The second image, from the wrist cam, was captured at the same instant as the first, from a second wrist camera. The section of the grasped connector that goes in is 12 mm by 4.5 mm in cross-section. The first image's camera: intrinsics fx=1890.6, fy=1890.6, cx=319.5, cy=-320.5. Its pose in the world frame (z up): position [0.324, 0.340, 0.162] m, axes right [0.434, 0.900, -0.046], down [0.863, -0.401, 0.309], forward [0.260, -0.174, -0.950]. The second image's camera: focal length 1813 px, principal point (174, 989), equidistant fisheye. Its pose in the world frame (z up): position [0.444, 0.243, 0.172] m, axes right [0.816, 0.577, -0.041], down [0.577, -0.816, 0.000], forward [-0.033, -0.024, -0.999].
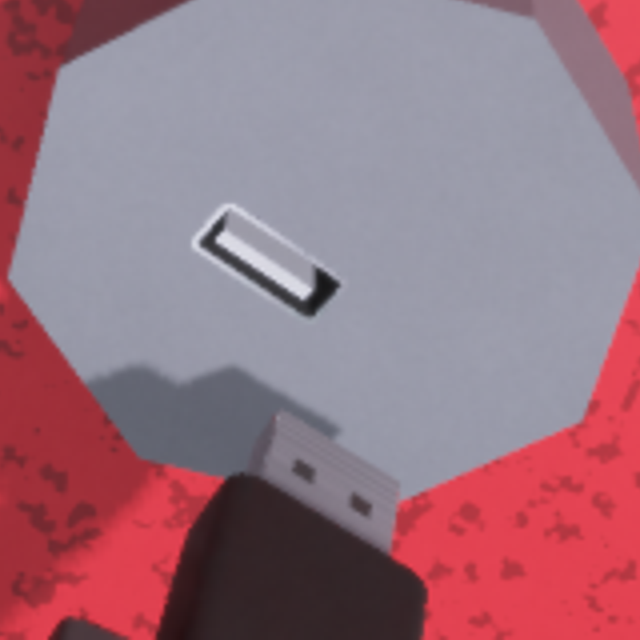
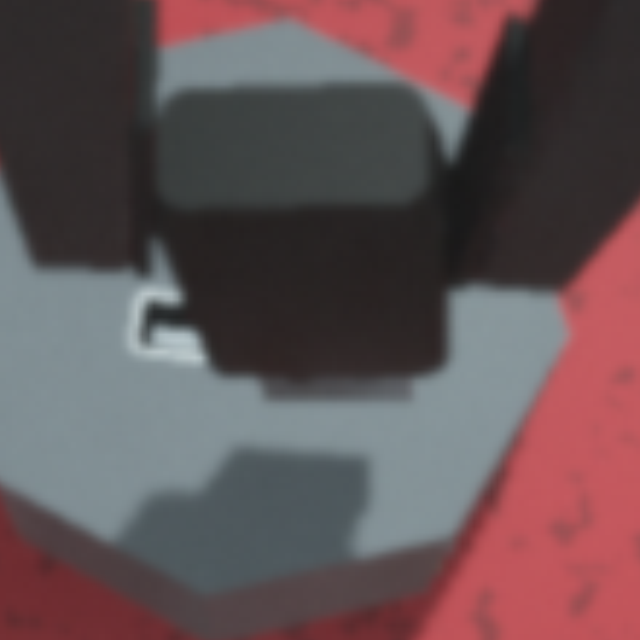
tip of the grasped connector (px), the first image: (327, 462)
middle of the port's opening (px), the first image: (269, 263)
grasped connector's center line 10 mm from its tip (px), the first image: (310, 544)
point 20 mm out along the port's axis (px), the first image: (251, 421)
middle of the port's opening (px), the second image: (209, 329)
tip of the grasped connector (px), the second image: (338, 376)
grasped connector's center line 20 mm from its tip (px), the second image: (319, 280)
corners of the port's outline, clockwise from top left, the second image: (142, 296), (283, 313), (276, 363), (134, 346)
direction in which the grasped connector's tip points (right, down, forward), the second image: [0.15, 0.01, 0.99]
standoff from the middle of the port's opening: 10.1 mm
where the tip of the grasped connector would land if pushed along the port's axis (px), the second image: (333, 414)
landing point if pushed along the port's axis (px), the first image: (332, 382)
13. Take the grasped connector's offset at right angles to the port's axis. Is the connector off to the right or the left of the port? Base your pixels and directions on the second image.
It's off to the right.
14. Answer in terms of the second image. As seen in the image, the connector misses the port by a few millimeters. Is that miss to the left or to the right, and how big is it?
To the right, 10.9 mm
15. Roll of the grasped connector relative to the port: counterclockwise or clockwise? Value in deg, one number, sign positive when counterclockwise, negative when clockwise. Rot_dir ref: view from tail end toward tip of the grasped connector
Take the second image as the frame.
+7
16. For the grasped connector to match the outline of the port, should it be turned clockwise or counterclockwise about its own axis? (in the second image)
clockwise
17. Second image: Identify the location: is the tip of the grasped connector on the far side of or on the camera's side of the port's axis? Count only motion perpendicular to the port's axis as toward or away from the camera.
camera's side
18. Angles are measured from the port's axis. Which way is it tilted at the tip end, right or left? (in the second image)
right
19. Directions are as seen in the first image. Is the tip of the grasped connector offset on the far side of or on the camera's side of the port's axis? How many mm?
11.6 mm to the far side
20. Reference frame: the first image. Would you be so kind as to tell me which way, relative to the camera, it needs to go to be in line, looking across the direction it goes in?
Toward the camera
